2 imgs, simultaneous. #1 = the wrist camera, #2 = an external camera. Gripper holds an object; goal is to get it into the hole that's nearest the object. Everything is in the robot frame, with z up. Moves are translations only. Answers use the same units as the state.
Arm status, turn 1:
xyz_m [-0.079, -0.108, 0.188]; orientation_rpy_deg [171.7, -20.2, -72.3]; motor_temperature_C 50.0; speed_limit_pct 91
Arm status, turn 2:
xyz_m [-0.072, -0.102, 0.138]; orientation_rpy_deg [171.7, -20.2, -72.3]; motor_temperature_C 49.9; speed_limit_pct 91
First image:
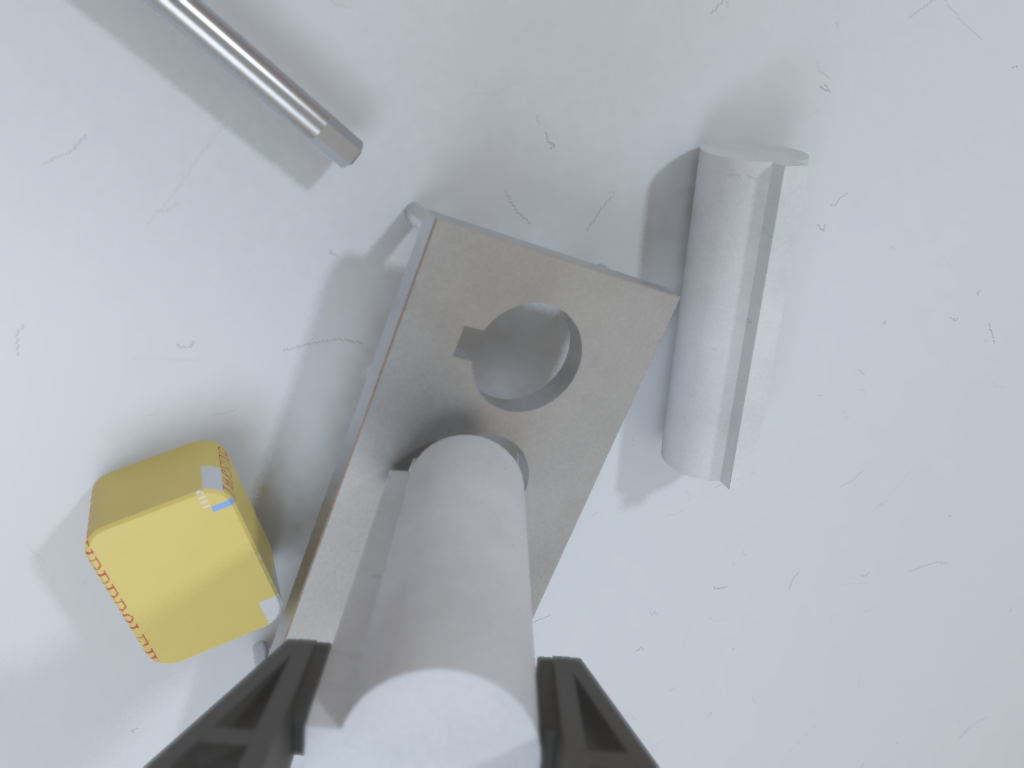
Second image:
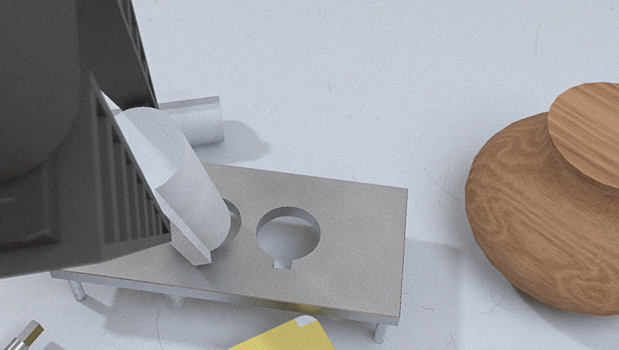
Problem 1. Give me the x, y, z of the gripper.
[-0.072, -0.102, 0.138]
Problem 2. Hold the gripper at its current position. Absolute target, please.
[-0.072, -0.102, 0.138]
